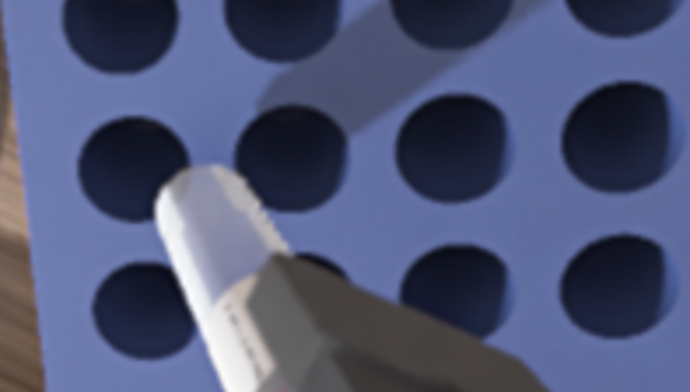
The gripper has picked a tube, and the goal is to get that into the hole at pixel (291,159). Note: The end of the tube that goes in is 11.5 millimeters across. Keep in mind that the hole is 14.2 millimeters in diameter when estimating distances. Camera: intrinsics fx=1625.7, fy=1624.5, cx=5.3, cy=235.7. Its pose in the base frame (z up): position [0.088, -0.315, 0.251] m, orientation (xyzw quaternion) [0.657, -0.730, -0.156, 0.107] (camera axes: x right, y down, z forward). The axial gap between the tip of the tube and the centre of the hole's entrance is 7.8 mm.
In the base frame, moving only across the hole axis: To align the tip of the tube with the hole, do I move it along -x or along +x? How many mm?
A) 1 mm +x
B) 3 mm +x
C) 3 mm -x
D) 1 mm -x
B

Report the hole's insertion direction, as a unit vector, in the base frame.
[0.00, -0.08, -1.00]

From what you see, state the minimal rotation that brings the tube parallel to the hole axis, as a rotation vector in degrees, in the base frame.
[-10, -4, 0]

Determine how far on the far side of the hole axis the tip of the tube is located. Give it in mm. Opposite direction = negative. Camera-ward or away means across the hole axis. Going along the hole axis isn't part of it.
+3

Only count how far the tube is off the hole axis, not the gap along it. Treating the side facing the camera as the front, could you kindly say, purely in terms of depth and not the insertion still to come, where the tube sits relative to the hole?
Behind it

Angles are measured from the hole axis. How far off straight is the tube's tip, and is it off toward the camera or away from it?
5°, away from the camera

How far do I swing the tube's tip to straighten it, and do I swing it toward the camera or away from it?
5°, toward the camera

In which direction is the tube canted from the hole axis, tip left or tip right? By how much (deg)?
left, 9°

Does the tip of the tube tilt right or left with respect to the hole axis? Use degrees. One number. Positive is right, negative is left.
-9

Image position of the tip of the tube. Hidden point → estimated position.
(204, 210)

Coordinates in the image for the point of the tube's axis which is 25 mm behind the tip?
(240, 276)

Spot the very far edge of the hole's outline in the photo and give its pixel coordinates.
(292, 214)

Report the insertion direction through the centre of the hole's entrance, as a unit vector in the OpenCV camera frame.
[0.13, -0.37, 0.92]

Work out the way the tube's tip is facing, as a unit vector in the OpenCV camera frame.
[-0.03, -0.29, 0.96]

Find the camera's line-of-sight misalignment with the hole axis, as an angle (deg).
19°

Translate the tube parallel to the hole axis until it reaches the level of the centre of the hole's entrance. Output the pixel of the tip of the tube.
(205, 187)
